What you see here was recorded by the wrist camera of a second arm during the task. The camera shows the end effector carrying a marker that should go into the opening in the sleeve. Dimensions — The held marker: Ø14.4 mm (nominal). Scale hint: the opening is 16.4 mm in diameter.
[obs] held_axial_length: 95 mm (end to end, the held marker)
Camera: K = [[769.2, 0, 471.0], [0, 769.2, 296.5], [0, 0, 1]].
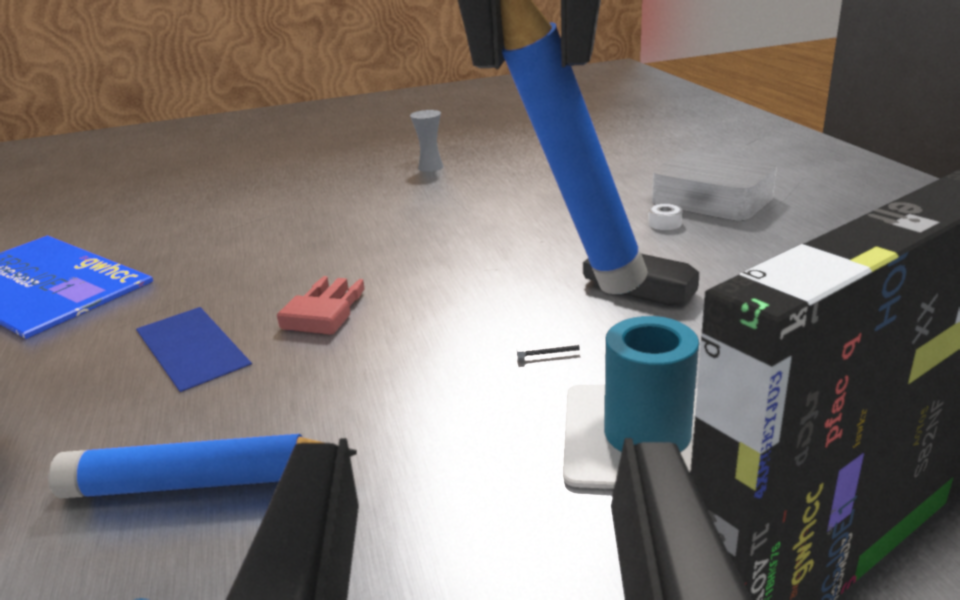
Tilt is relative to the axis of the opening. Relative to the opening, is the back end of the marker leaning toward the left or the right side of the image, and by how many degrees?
Toward the left side, 18 degrees

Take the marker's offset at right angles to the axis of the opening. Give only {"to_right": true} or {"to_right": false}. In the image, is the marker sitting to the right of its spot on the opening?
{"to_right": false}

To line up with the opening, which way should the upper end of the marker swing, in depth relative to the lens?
Away from the lens
